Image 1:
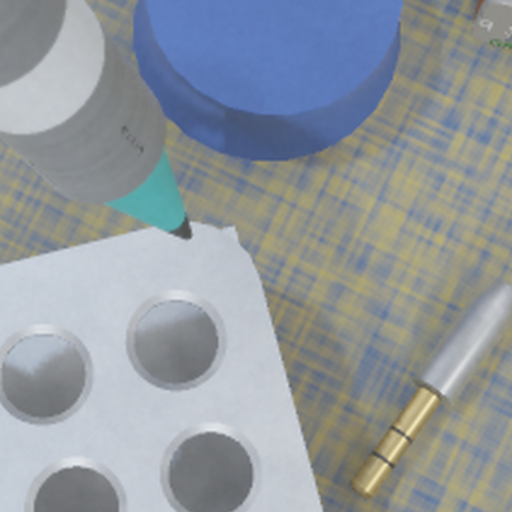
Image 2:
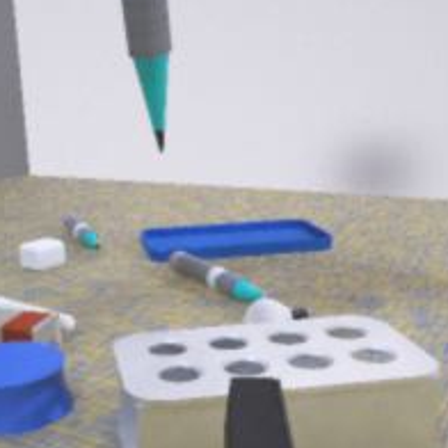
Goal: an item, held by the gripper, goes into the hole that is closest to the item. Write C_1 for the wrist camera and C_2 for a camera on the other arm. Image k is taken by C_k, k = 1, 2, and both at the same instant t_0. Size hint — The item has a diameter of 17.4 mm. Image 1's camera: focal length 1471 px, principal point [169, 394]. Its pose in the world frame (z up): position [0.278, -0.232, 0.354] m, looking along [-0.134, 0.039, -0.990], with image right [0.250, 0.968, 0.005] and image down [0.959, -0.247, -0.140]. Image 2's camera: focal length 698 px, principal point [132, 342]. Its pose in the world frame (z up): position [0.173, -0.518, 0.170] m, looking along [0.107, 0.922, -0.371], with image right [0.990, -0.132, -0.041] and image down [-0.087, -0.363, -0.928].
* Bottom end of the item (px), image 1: [187, 234]
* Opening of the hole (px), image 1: [176, 340]
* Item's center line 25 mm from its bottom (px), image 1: [138, 180]
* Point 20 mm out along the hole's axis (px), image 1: [177, 322]
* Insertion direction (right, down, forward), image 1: [0.00, 0.14, 0.99]
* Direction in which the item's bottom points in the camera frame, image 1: [0.28, 0.20, 0.94]
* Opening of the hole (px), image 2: [167, 346]
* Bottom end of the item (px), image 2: [161, 151]
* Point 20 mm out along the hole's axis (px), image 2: [166, 306]
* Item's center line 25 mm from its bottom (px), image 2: [155, 93]
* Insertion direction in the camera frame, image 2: [0.04, 0.93, 0.37]
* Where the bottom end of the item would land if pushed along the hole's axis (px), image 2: [166, 346]
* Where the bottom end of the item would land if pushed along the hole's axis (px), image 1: [180, 339]
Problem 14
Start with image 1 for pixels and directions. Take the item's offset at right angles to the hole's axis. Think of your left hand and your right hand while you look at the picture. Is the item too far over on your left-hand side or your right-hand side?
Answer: It's too far over on the right-hand side.
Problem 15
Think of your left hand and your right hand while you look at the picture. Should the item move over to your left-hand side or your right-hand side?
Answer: It should move over to the left-hand side.
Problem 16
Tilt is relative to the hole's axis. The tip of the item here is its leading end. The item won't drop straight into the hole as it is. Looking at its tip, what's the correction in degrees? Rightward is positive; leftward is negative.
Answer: -16.4°
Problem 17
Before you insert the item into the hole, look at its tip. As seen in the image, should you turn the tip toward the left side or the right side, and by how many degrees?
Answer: The left side, 16.4 degrees
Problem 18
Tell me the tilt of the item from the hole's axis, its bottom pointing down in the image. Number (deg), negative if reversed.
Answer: 3.6
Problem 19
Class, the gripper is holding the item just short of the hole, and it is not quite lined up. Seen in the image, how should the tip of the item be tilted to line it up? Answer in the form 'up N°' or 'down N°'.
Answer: up 3.6°
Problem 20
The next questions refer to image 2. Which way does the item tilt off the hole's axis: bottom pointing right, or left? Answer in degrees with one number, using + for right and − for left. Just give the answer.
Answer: 4.9
